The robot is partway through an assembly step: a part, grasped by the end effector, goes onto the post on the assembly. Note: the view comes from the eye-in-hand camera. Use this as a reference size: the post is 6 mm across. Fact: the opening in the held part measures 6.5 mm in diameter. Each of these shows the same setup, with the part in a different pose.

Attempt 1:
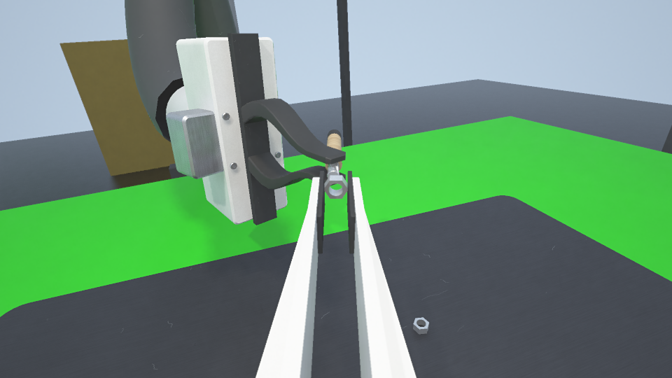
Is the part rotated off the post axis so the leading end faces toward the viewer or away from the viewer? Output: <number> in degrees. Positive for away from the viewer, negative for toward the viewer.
-8
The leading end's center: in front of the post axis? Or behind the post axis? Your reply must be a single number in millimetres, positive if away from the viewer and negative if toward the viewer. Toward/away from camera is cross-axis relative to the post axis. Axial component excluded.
0
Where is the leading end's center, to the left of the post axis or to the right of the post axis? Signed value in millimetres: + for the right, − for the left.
1
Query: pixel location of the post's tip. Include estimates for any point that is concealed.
(333, 176)
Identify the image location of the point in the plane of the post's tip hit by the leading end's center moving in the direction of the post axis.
(336, 177)
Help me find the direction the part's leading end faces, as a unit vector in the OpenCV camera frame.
[0.03, -0.53, 0.85]

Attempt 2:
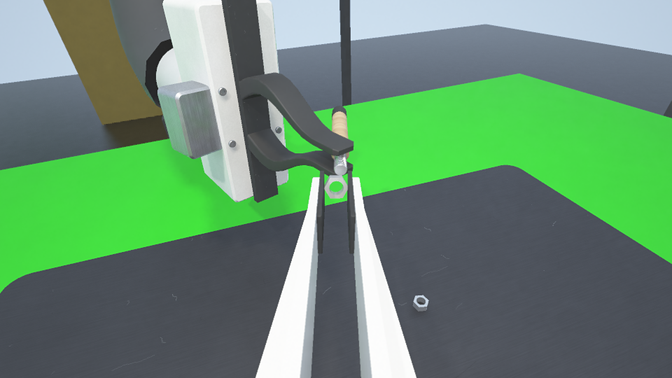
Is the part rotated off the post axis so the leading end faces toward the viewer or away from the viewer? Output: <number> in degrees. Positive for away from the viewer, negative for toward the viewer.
17
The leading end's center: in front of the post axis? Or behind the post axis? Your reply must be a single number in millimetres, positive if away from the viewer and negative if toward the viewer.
7
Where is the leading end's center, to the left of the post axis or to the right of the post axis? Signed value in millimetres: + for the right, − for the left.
-2
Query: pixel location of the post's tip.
(340, 170)
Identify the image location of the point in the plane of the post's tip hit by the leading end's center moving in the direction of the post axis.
(335, 183)
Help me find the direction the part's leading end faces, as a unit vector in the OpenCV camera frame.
[-0.06, -0.26, 0.96]

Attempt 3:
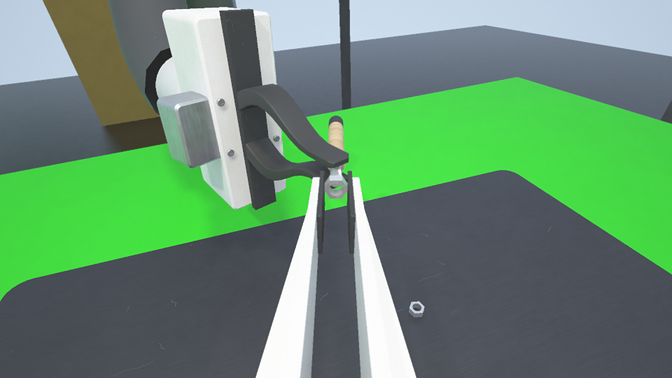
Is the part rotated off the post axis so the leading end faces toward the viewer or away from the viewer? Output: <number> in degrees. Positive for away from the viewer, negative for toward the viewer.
0
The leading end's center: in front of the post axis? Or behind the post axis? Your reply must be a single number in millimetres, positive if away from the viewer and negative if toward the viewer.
0
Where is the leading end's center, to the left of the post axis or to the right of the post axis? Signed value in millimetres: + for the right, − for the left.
0
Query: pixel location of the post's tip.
(335, 182)
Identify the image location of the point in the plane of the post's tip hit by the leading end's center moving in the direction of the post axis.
(335, 182)
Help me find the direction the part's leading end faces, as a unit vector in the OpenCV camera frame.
[0.00, -0.54, 0.84]

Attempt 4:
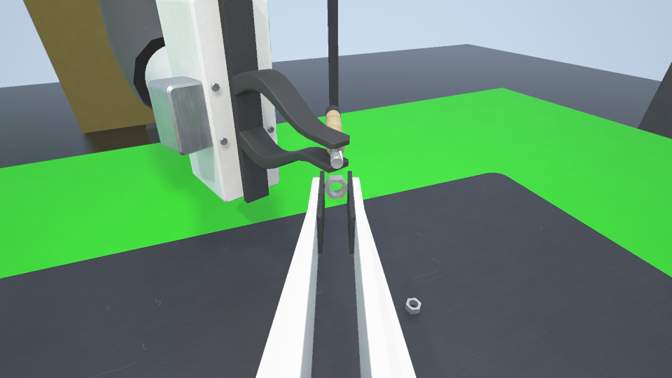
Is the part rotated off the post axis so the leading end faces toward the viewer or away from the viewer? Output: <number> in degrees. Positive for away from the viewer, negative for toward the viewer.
2
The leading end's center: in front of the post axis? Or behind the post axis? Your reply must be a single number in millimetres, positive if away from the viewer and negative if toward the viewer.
10
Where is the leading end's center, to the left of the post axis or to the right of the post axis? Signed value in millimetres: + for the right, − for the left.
-1
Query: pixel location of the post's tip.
(337, 163)
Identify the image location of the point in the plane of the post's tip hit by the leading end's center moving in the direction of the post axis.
(335, 182)
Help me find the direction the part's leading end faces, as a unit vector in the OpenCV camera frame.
[-0.07, -0.47, 0.88]

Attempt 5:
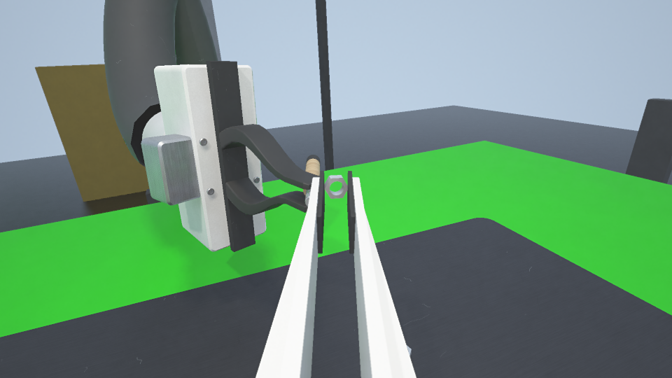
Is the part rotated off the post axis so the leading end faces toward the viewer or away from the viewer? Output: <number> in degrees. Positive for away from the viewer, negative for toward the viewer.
2
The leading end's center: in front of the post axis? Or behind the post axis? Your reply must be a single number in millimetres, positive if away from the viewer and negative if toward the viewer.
-9
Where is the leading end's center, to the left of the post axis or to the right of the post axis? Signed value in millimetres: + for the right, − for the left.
12
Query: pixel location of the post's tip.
(311, 202)
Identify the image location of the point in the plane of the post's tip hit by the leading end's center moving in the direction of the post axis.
(334, 182)
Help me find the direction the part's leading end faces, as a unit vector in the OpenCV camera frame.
[-0.15, -0.30, 0.94]

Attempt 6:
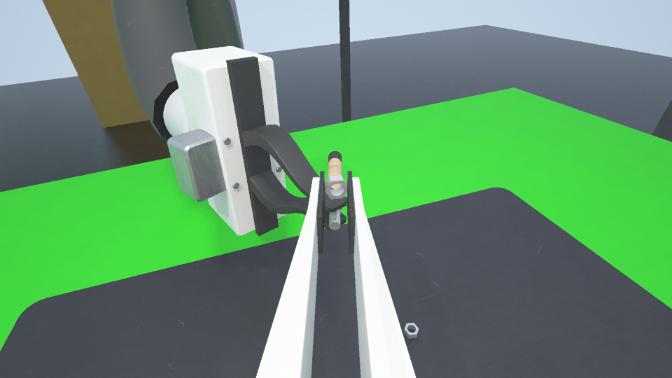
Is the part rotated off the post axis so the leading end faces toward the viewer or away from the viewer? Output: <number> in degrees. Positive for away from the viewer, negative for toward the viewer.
-1
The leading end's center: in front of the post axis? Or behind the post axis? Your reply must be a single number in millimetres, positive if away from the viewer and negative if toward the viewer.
-26
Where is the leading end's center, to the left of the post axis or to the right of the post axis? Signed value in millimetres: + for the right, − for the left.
0
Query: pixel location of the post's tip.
(334, 225)
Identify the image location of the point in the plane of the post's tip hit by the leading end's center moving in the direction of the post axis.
(335, 182)
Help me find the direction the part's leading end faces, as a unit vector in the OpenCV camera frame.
[-0.17, -0.55, 0.82]

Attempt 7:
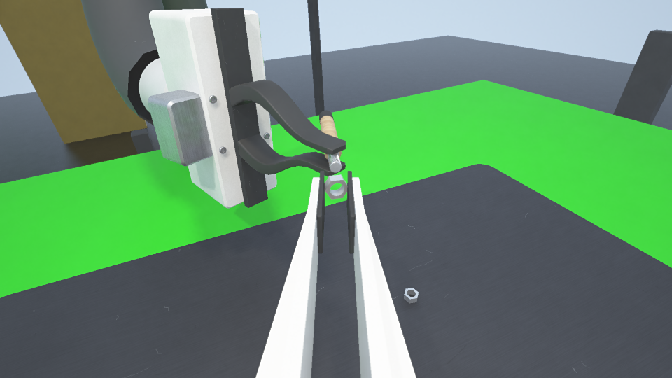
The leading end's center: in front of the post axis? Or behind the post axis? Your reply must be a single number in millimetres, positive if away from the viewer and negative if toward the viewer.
3
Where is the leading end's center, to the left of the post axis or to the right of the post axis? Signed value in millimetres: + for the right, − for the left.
-2
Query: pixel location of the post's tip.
(335, 167)
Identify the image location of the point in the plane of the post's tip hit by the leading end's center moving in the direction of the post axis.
(333, 173)
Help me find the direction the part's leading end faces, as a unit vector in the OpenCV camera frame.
[-0.19, -0.50, 0.84]
